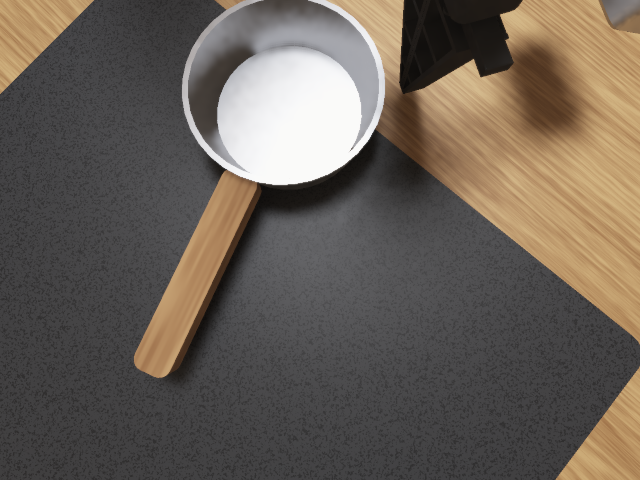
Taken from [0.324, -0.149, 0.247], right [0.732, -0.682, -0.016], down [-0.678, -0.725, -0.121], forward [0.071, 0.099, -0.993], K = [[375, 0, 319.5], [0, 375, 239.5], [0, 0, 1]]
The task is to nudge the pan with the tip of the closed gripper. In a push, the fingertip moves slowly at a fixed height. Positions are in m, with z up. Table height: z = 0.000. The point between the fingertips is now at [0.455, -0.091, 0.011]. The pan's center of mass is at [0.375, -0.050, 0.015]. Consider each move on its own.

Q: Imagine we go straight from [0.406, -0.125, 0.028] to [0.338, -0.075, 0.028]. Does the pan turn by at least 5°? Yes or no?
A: Yes

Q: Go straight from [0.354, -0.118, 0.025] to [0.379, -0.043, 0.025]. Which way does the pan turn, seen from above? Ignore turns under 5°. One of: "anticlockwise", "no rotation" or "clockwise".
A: no rotation

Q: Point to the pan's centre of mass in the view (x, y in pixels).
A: [280, 120]

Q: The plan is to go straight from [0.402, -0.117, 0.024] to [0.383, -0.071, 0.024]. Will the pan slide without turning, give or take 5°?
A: Yes.

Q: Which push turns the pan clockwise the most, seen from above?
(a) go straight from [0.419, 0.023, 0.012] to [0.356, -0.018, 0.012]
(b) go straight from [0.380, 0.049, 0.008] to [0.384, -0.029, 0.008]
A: (b)

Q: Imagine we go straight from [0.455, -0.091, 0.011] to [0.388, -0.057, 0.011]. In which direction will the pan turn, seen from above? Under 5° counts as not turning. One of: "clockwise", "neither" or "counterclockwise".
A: neither
